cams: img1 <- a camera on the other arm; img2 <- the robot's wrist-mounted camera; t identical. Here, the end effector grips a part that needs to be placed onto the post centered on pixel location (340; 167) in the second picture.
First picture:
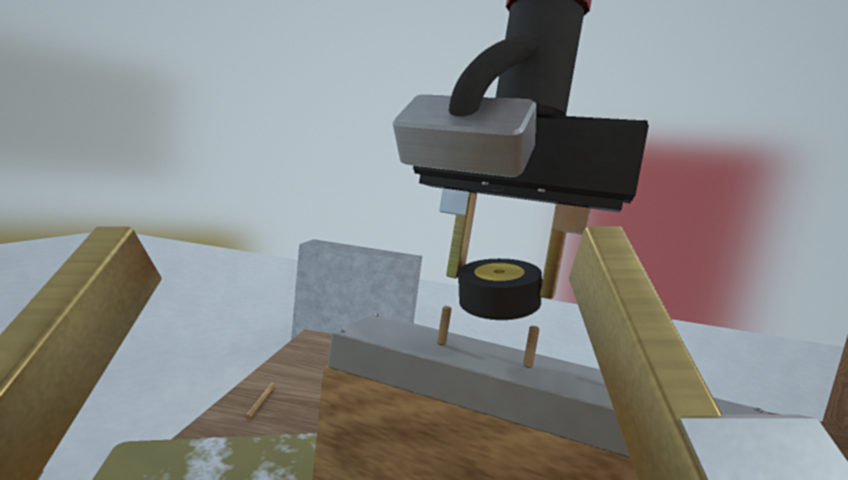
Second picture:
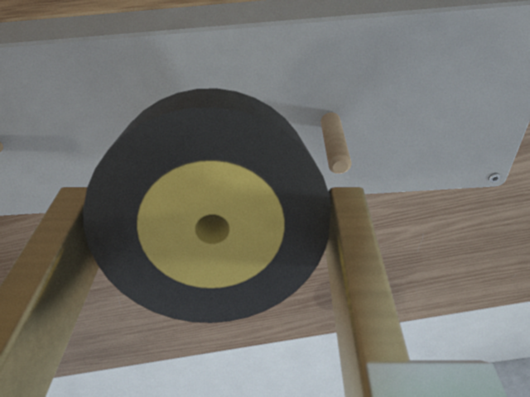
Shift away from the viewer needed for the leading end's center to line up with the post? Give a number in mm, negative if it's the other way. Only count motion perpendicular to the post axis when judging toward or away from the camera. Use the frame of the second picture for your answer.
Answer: 2.0

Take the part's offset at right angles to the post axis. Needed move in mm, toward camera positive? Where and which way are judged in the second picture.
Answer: -2.0 mm

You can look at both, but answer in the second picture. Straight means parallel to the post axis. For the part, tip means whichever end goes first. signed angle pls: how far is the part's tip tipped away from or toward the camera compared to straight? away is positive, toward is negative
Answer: +16°

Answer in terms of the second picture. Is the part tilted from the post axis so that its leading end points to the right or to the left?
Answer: left

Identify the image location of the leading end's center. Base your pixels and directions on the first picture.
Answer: (499, 302)

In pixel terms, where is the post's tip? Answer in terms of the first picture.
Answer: (447, 306)

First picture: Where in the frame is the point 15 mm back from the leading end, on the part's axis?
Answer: (499, 280)

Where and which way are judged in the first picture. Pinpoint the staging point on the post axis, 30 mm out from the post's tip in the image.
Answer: (454, 262)

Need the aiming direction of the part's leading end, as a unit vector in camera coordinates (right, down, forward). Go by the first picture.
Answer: [0.06, 0.96, 0.28]

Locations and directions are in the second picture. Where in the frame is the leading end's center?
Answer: (214, 189)

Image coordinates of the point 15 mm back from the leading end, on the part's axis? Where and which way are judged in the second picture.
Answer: (213, 216)

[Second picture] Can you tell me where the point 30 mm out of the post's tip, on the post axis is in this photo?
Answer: (358, 248)

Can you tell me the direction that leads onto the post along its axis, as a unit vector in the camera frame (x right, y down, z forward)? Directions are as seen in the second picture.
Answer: [0.00, -0.66, 0.75]

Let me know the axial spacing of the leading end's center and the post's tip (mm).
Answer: 10.7 mm

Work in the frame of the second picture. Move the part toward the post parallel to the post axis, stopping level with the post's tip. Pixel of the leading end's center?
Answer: (218, 164)

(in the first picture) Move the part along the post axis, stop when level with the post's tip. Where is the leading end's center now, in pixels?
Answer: (496, 318)
